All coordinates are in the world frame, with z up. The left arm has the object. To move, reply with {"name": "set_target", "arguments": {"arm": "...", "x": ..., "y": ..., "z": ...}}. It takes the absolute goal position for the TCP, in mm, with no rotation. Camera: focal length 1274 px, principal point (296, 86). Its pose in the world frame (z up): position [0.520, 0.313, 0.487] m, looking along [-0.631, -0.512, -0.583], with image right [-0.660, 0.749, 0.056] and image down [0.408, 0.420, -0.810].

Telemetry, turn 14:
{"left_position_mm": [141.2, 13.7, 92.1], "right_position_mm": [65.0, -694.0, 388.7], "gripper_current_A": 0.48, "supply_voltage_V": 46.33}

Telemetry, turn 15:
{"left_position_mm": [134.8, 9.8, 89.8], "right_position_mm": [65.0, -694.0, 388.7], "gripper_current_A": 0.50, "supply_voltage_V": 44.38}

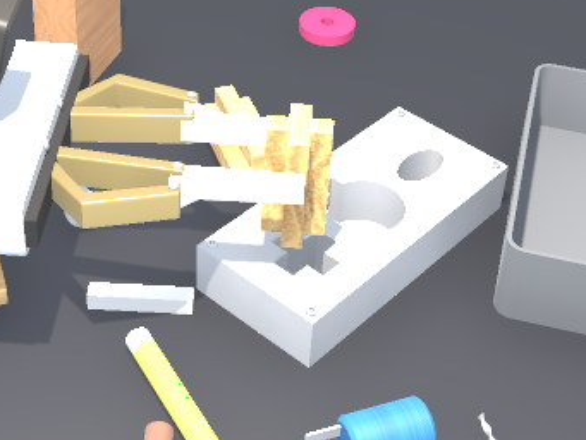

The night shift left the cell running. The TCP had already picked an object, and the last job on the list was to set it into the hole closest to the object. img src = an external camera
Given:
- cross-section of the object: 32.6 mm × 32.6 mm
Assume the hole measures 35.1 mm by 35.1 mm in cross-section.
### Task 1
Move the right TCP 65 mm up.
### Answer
{"name": "set_target", "arguments": {"arm": "right", "x": 65.0, "y": -694.0, "z": 453.7}}
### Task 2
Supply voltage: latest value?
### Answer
44.38 V
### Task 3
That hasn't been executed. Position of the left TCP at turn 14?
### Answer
[141.2, 13.7, 92.1]
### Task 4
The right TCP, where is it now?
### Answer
[65.0, -694.0, 388.7]
